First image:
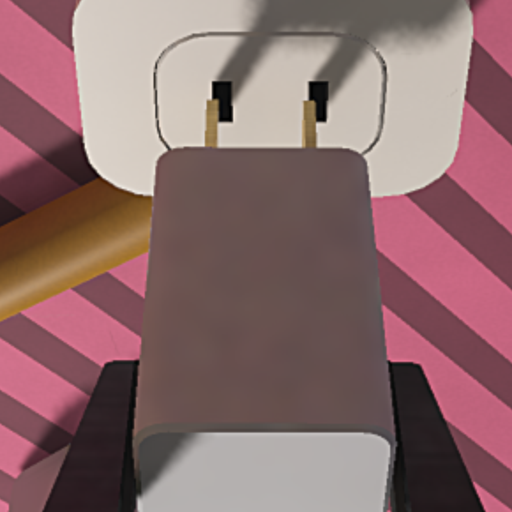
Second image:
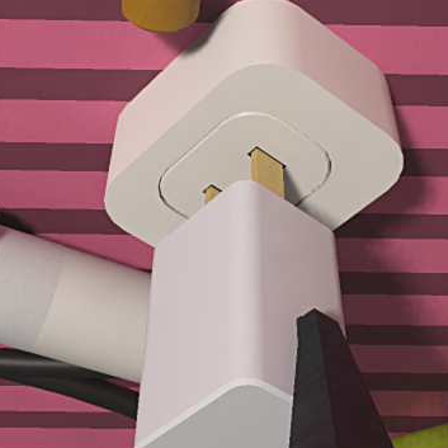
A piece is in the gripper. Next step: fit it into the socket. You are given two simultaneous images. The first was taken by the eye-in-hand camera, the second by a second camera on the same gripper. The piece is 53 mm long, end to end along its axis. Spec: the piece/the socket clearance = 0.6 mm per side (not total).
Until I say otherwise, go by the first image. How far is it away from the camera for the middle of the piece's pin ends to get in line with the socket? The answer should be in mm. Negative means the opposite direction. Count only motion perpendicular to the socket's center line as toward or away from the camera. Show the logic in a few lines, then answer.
The first image: tip at (260, 115), socket at (270, 102)
The second image: tip at (243, 176), socket at (244, 179)
Let g be the gap along the axis, d the offset away from the first image's camera, and s the offset to the right in the first image
s ≈ -1.3 mm
In the first image it looks 1.7 mm out along the axis: 0.69 g + 0.72 d = 1.7
In the second image it looks -0.5 mm out along the axis: 0.7 g - 0.47 d + 0.54 s = -0.5
Solving: g = 1.1 mm, d = 1.3 mm
Final answer: -1.3
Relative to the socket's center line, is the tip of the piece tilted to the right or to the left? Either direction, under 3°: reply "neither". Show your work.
Tip at (260, 115)
50 mm back along its center line: (263, 467)
If it were straight, that would be at (262, 467)
The difference has a component of 0.5 px to the right
At about 9.93 px/mm, that's 0.5 / 9.93 = 0.1 mm
Its rear end leans asin(0.1 / 50) = 0° that way
Final answer: neither
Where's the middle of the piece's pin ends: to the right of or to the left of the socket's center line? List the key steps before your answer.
Tip at (260, 115), socket at (270, 102)
Gap along the axis ≈ 1.2 mm
Pushed straight in, it lands at (260, 109)
Its miss has a component of 9.9 px to the left
Scale that way ≈ 7.49 px/mm
Offset = 9.9 / 7.49 = 1.3 mm
Final answer: Left
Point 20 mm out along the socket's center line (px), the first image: (271, 218)
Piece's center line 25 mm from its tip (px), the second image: (243, 285)
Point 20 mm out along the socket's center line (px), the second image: (244, 262)
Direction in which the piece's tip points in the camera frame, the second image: [0.00, -0.58, 0.81]
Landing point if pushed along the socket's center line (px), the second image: (243, 172)
